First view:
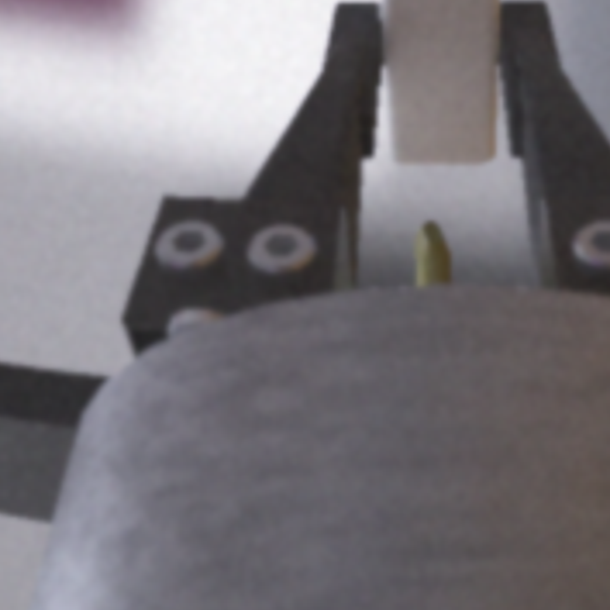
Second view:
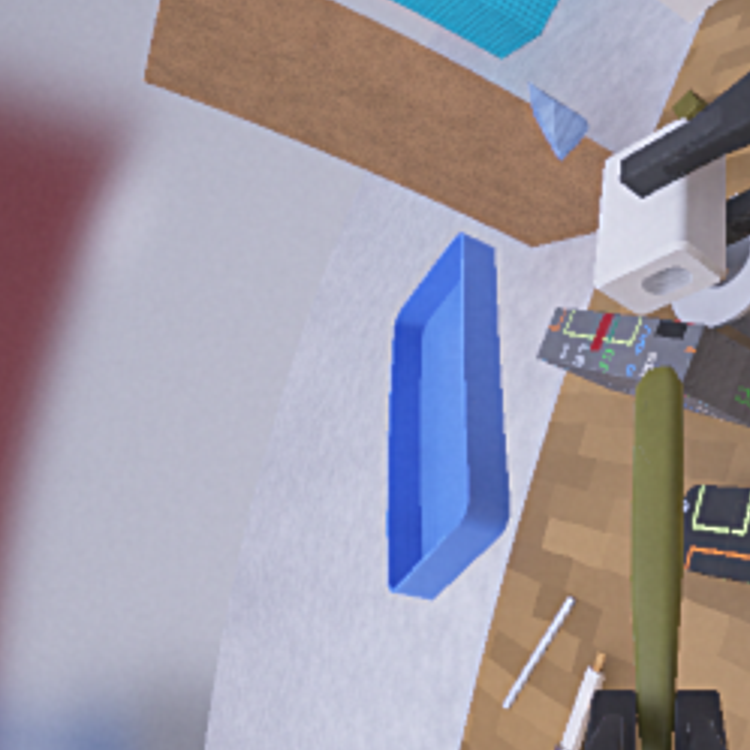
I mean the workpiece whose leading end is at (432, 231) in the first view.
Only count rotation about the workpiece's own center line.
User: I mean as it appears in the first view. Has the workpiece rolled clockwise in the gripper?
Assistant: Yes
